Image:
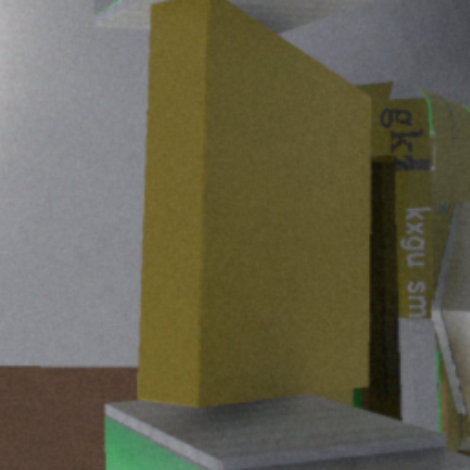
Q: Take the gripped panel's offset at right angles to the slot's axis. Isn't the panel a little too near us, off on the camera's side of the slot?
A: Yes

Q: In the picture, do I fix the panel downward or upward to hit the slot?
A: Fix it downward in the picture.

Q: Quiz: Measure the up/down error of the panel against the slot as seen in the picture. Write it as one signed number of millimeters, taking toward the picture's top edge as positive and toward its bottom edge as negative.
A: +7.3 mm

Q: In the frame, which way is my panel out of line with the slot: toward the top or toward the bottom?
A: top

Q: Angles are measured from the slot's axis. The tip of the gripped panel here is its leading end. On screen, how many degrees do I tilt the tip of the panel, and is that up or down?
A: 7°, up

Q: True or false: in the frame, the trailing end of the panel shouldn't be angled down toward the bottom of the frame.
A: False
